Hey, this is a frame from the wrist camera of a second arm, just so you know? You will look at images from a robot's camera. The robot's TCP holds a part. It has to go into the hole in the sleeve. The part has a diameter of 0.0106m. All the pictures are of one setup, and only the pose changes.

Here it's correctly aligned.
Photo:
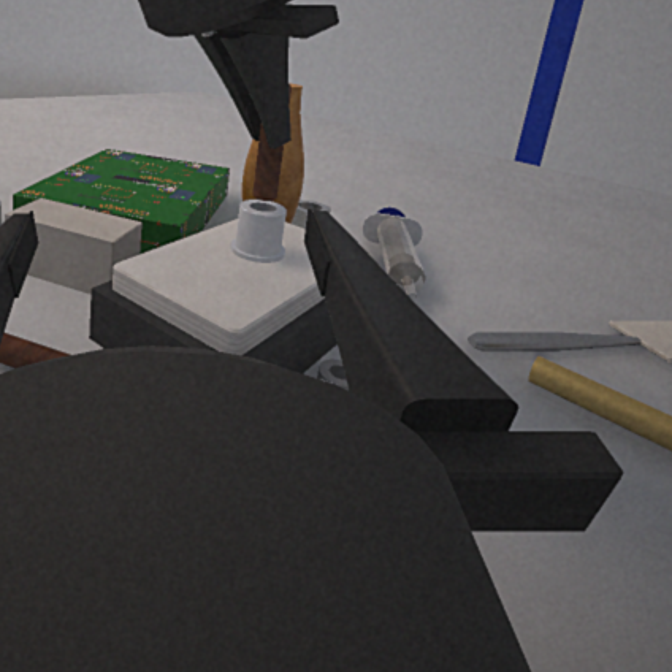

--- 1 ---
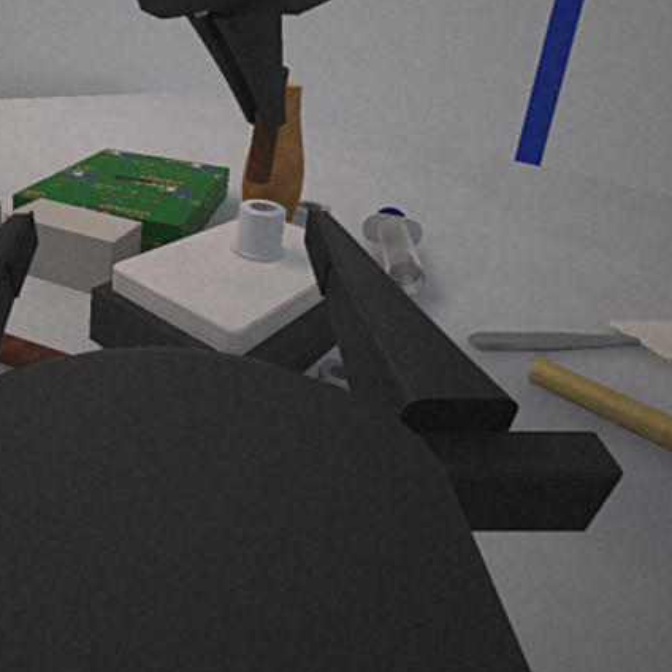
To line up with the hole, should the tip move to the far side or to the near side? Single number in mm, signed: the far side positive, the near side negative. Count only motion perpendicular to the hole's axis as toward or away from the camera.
-0.9

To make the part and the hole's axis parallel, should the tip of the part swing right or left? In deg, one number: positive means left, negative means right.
-3

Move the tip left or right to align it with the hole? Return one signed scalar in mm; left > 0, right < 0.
-4.0
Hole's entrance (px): (263, 207)
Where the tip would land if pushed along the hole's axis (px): (254, 205)

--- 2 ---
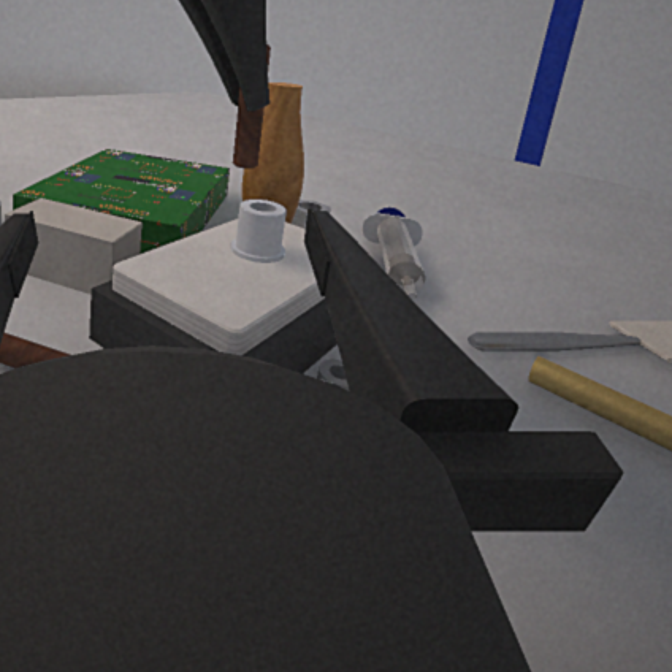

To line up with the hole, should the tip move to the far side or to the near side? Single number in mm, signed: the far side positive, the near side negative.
+7.6

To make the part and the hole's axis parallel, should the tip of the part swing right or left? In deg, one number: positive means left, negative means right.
+1

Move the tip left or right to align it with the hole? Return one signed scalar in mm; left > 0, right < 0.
-9.7
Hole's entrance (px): (263, 207)
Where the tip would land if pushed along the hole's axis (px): (239, 209)

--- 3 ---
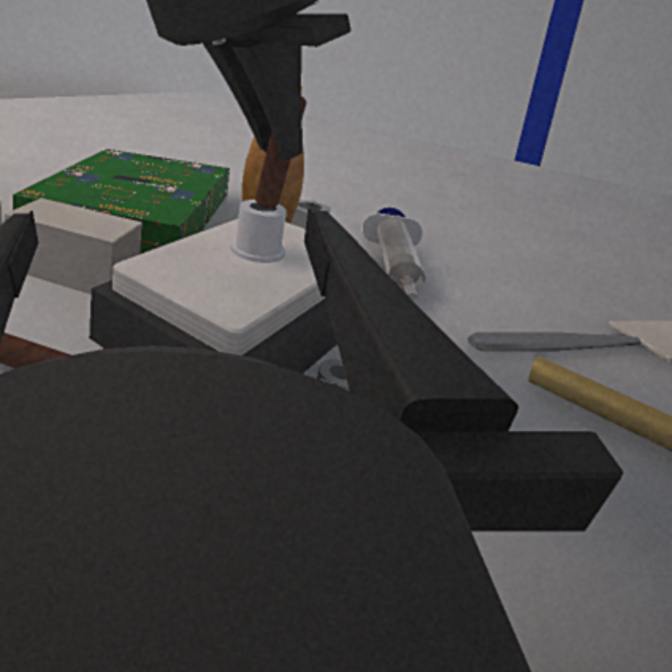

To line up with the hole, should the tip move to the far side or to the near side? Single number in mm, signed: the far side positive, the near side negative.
-2.9

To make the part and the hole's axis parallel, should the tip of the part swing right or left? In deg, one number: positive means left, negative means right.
-7

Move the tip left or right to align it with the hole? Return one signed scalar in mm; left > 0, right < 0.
+1.0
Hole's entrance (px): (263, 207)
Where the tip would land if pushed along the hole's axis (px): (265, 205)
